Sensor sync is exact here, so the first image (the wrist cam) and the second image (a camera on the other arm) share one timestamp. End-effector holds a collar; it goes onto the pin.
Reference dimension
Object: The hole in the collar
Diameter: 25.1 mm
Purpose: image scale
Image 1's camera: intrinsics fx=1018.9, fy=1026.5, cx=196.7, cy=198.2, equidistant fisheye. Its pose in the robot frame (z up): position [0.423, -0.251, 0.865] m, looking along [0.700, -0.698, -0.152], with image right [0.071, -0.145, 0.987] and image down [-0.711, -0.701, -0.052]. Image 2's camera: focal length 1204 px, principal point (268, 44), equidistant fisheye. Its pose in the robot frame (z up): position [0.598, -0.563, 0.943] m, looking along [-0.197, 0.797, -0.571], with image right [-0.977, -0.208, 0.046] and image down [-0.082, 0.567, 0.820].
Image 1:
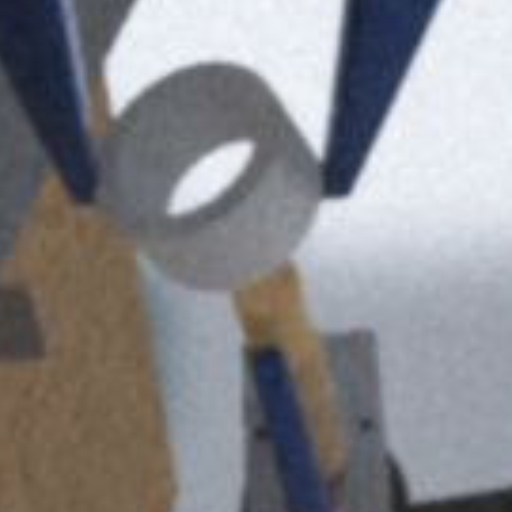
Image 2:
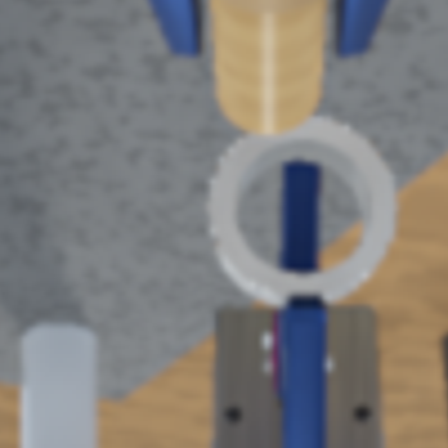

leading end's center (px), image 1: (232, 203)
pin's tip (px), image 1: (264, 283)
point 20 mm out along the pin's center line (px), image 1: (250, 235)
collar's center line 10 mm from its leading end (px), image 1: (206, 173)
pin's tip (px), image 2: (268, 89)
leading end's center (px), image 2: (303, 206)
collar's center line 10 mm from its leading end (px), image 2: (301, 215)
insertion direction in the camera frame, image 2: [0.00, -0.54, -0.84]
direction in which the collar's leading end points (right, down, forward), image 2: [0.02, -0.30, -0.95]
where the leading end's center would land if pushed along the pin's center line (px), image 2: (310, 89)
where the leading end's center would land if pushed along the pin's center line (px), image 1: (265, 310)
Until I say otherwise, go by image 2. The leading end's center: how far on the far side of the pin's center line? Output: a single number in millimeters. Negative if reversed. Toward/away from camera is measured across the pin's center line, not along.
0.3
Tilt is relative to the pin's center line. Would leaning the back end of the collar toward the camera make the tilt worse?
No
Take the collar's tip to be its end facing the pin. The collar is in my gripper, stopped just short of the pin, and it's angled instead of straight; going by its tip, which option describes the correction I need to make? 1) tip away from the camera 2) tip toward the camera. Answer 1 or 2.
1
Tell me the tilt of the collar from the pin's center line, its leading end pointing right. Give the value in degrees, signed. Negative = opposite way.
2
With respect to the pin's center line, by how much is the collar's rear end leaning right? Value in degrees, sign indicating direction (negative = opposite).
-2
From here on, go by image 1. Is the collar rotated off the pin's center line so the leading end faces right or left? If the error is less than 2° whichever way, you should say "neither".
right
